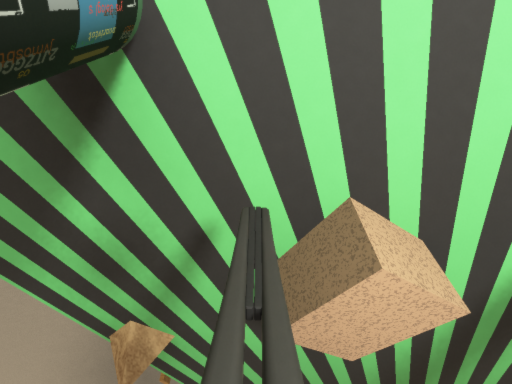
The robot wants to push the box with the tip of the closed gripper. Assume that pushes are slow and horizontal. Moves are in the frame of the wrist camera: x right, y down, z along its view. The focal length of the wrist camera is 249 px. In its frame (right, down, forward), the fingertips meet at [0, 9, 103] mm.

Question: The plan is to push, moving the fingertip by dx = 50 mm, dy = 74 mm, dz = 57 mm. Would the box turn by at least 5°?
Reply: Yes

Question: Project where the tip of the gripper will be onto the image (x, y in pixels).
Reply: [332, 320]

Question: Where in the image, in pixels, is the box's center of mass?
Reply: [351, 286]

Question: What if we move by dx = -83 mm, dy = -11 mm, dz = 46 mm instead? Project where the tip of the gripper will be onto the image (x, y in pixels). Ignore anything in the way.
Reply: [116, 188]

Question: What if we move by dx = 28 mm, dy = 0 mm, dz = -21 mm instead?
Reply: [340, 217]
